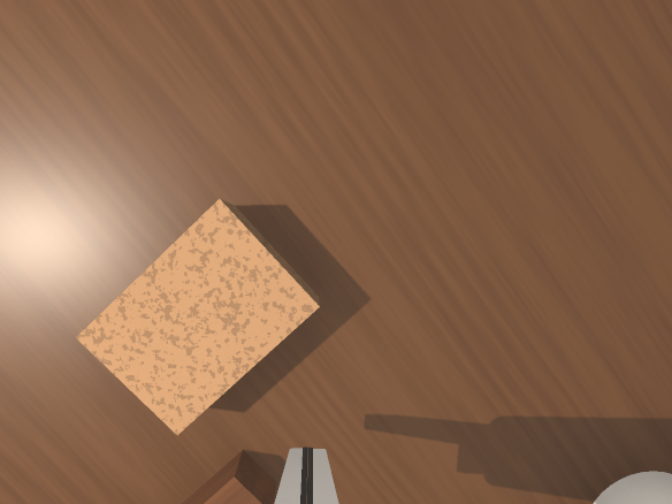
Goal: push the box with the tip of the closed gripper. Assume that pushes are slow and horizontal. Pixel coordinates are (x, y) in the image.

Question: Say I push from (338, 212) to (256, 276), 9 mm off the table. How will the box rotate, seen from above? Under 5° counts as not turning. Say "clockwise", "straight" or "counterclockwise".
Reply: straight
